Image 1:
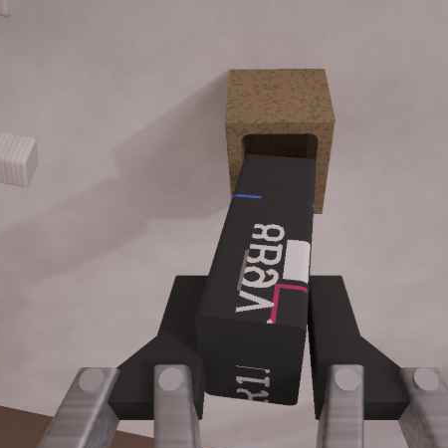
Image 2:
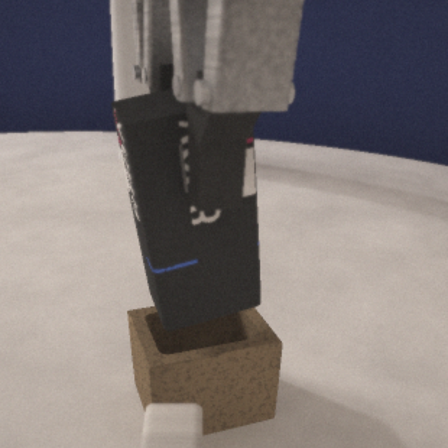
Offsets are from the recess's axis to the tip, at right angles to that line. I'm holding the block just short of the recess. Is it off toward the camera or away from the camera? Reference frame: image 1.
It's off away from the camera.
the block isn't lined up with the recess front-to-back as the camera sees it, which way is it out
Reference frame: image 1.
back, away from the camera
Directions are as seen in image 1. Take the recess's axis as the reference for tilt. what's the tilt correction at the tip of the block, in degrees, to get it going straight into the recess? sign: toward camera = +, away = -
+9°
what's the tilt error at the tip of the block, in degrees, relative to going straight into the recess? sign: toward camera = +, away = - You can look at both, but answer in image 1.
-9°
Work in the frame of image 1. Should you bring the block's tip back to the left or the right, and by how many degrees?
The left, 7°
